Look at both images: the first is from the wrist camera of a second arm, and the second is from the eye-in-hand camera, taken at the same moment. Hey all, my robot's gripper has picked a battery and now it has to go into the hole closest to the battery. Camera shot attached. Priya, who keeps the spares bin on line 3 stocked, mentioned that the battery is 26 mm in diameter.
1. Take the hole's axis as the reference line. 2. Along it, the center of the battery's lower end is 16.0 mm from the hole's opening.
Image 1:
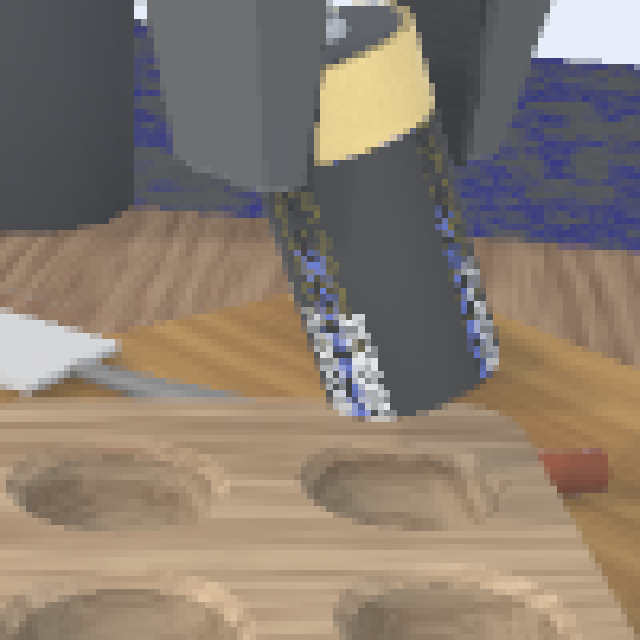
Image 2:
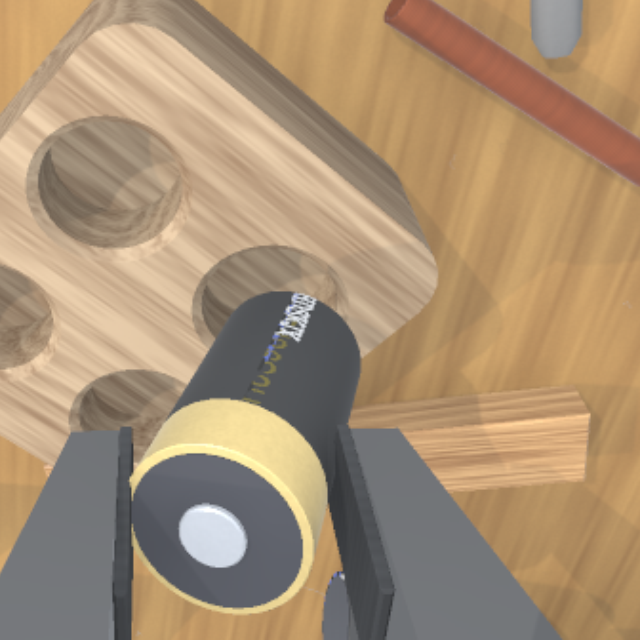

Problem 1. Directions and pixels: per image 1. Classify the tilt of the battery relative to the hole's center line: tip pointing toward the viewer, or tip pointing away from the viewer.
away
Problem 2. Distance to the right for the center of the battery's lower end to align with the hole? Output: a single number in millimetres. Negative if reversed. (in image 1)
0.1
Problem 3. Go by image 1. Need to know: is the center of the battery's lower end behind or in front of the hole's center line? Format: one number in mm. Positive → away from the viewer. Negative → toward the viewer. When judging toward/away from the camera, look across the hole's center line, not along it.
3.1
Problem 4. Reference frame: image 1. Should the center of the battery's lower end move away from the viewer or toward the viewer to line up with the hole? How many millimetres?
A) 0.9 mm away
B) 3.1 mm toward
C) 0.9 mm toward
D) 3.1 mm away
B
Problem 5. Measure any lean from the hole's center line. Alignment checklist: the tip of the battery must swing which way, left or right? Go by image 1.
left
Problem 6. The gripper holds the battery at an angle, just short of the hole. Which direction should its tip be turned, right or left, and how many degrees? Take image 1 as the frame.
Left, 18.8 degrees
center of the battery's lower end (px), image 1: [413, 373]
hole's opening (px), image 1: [405, 482]
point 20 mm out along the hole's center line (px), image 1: [415, 355]
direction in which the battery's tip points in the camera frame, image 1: [0.24, 0.80, 0.55]
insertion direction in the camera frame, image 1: [-0.08, 0.88, 0.47]
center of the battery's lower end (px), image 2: [289, 355]
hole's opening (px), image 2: [269, 311]
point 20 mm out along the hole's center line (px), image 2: [277, 378]
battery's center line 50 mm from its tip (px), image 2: [213, 532]
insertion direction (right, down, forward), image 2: [0.05, -0.47, 0.88]
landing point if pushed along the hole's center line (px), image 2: [282, 303]
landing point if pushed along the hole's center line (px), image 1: [405, 473]
